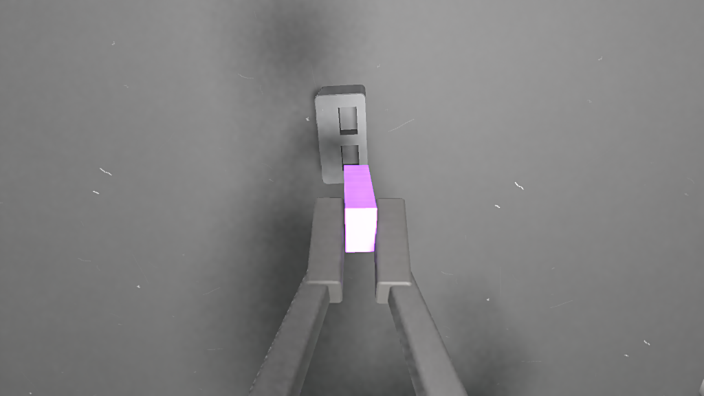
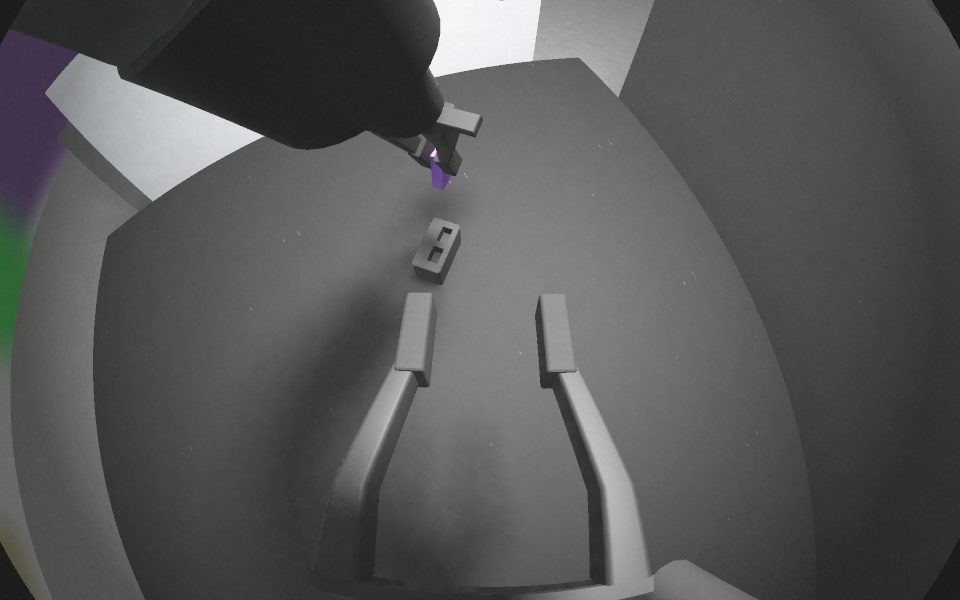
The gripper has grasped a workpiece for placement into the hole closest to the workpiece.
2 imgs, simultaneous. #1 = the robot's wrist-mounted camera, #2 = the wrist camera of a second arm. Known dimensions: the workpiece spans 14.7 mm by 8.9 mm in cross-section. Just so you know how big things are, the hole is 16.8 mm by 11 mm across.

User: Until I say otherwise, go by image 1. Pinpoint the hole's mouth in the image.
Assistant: [348, 121]
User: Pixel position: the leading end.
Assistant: [355, 182]
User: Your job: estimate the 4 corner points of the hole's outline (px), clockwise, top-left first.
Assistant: [338, 107], [356, 106], [357, 134], [339, 135]
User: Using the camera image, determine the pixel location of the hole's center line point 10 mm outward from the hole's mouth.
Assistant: [347, 125]
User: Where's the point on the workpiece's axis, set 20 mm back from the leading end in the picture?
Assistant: [358, 207]
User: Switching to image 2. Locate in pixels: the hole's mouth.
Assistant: [444, 234]
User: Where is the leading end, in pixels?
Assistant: [442, 181]
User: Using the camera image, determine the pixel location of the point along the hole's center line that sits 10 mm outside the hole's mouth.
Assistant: [443, 229]
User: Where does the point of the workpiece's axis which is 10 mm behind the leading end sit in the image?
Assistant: [441, 173]
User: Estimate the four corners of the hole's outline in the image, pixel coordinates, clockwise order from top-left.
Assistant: [442, 226], [452, 229], [446, 243], [436, 240]
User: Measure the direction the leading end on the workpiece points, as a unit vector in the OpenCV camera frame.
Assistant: [-0.06, 0.32, 0.94]
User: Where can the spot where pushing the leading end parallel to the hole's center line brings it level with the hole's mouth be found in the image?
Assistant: [449, 237]
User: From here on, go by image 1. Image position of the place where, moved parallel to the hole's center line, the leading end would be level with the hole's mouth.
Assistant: [357, 122]
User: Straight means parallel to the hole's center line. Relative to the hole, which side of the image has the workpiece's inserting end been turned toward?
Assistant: Left
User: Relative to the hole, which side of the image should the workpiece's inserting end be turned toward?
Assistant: Right
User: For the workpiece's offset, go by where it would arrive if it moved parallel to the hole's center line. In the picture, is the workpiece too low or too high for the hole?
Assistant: It's too low in the picture.
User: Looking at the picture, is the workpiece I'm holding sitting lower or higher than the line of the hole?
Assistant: lower
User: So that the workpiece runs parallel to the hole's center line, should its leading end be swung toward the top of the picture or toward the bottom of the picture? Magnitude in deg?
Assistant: 0.4° up
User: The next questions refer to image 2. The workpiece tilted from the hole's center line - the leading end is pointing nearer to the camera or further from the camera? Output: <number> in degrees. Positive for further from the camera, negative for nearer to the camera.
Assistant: 1.4
